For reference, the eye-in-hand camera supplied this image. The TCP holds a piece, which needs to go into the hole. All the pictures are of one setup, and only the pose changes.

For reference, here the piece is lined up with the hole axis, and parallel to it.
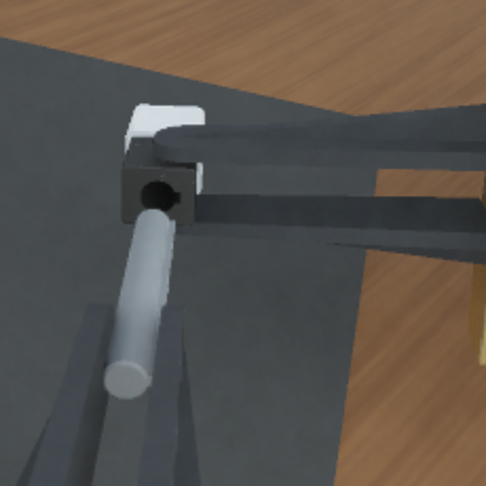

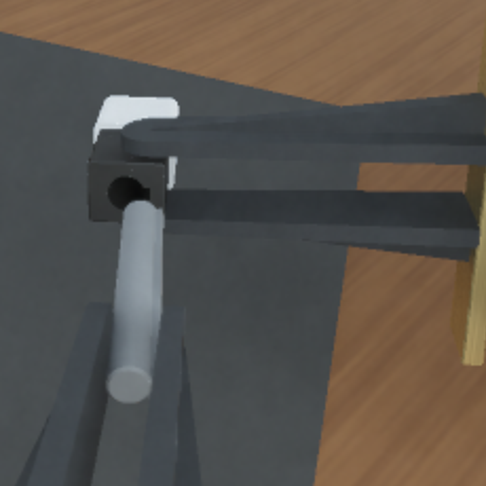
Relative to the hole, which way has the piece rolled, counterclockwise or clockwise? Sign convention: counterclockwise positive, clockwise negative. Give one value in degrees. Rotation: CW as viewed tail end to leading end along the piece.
11.1

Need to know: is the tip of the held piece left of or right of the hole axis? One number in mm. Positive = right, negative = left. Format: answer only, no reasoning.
4.6

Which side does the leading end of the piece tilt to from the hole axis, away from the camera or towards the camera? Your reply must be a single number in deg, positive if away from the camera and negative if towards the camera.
-1.8

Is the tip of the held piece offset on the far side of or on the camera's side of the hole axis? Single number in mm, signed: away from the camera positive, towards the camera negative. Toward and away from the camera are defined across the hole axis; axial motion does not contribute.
1.5

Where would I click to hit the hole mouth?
(126, 193)
